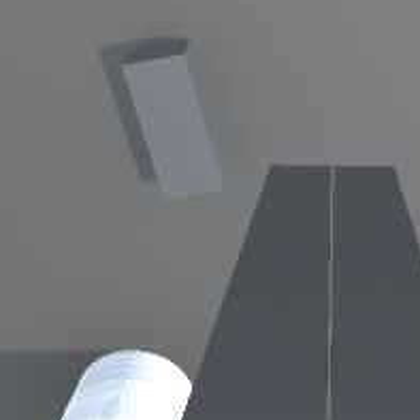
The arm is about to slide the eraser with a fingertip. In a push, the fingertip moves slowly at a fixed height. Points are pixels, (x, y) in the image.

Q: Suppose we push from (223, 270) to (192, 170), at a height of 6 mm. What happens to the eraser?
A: It slides along with almost no turn.
